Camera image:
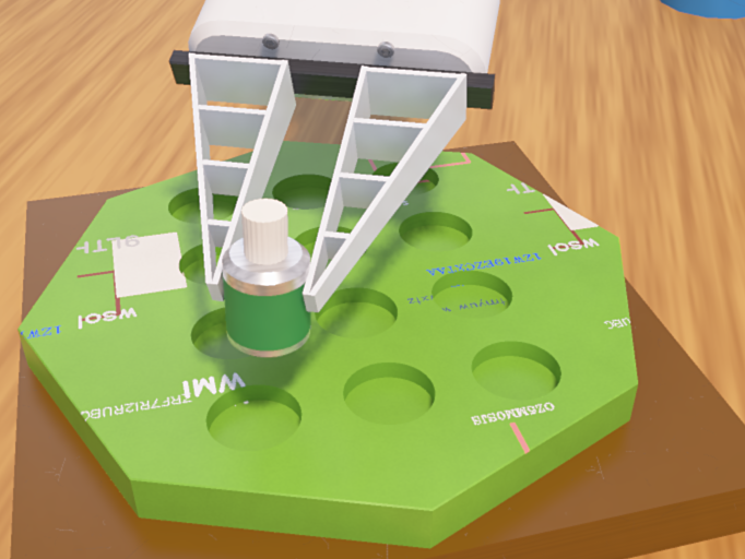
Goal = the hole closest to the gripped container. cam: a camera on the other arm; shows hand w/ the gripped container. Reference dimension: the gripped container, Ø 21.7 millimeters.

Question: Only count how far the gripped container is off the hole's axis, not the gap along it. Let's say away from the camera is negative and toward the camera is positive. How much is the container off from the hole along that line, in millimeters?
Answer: -6.0 mm
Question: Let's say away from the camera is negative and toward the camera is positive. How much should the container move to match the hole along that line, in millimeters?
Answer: +6.0 mm
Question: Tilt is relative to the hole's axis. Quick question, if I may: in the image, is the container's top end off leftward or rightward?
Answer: It is off 2° rightward.
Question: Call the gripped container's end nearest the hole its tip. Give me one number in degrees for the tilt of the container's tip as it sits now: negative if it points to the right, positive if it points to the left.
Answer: +2°
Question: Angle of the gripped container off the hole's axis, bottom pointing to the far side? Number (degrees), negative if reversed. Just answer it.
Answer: 0
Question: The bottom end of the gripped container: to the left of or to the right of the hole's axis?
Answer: Right
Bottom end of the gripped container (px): (269, 336)
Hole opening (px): (254, 416)
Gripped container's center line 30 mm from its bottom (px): (265, 240)
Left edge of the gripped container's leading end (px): (235, 338)
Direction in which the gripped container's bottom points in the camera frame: [-0.05, 0.80, 0.60]
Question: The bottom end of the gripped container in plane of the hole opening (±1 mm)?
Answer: No
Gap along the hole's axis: 22.5 mm
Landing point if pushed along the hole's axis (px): (274, 399)
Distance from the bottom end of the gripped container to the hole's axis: 8.4 mm
